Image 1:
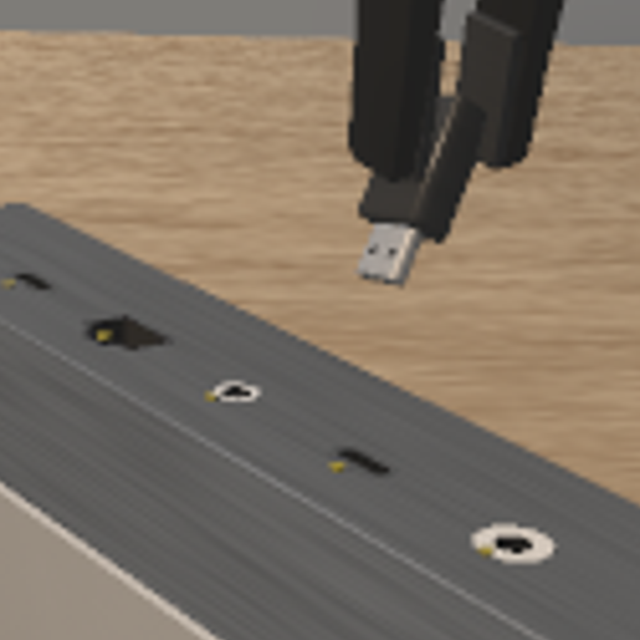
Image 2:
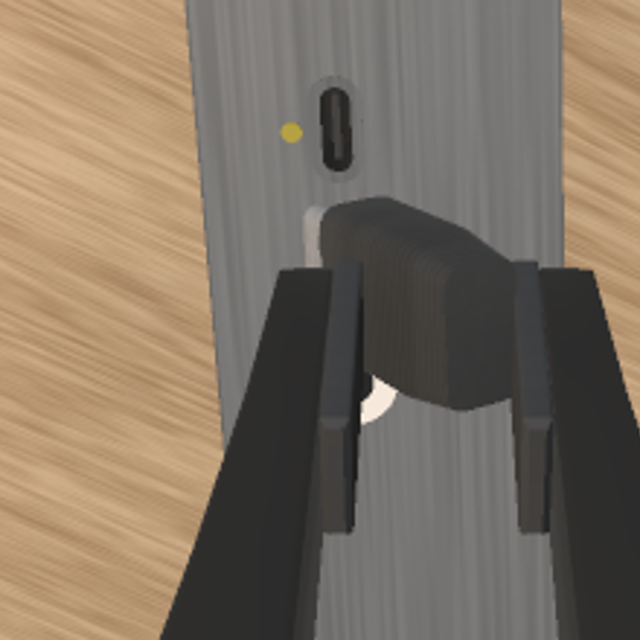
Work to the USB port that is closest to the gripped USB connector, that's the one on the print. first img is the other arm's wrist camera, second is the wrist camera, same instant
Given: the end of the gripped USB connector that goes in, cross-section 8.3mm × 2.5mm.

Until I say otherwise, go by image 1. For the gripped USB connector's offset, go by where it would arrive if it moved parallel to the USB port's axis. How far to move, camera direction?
1.2 mm away from the camera.
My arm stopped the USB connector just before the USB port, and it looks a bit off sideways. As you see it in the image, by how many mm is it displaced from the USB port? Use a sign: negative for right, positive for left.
-0.8 mm
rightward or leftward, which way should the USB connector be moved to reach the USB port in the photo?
leftward
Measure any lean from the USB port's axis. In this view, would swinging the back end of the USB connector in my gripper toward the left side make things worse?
No
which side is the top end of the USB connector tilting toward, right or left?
right
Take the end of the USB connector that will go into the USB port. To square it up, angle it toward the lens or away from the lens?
Away from the lens
